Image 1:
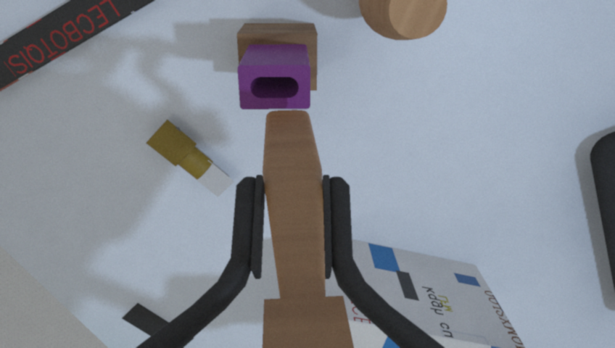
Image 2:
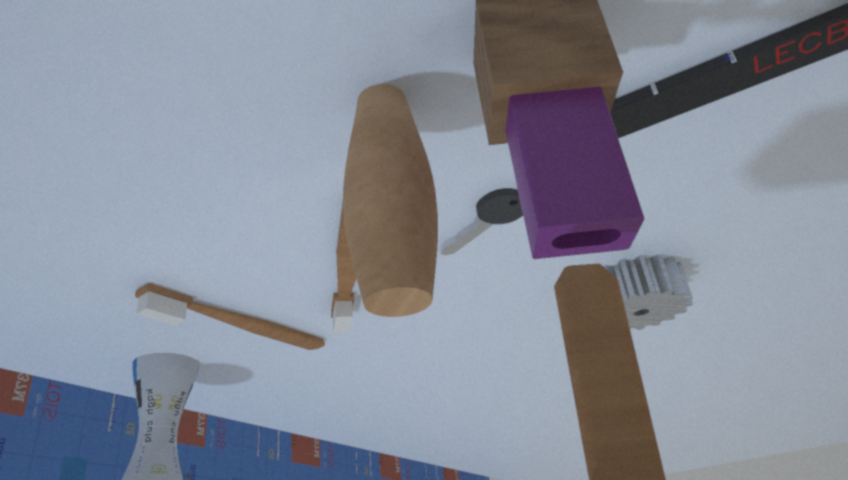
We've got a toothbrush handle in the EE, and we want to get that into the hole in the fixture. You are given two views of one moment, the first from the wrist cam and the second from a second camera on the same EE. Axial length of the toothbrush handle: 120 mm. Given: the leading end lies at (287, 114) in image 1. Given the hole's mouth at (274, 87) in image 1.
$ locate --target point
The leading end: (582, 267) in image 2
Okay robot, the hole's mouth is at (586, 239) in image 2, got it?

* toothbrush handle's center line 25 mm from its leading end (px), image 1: (289, 139)
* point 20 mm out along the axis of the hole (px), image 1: (272, 104)
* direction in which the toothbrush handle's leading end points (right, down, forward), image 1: [-0.06, -0.41, 0.91]
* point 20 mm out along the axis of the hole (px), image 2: (606, 314)
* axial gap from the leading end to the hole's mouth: 1.1 cm
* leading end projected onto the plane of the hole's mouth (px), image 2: (572, 227)
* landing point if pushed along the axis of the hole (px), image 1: (287, 105)
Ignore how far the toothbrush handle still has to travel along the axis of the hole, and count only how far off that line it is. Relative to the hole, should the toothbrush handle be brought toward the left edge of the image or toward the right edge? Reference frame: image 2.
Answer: It should be brought toward the right edge.
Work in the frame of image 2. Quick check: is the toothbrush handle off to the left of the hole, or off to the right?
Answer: It's off to the left.
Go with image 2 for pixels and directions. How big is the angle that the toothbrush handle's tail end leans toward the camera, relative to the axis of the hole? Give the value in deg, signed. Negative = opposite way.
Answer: -1
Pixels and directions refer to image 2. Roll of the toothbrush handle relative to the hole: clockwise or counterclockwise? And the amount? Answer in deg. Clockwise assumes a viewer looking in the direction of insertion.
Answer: 0°
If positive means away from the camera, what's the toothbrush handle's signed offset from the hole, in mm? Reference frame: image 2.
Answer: -7 mm
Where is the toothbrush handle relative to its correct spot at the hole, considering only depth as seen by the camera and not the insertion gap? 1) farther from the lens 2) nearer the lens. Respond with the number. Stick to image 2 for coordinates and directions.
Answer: 2
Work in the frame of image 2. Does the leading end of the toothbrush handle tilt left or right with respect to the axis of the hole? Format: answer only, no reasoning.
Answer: right
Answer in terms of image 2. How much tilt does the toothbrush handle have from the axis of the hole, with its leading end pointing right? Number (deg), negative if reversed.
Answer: 2
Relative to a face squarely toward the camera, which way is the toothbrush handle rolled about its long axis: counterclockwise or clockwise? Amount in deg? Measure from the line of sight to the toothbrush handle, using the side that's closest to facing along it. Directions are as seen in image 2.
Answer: 16° clockwise
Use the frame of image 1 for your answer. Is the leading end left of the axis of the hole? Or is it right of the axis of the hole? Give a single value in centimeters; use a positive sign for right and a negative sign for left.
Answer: 0.5
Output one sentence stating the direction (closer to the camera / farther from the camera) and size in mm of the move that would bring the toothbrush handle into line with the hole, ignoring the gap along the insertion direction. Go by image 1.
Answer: Move it 6 mm closer to the camera.
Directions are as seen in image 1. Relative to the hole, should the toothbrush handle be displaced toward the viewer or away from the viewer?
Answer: Toward the viewer
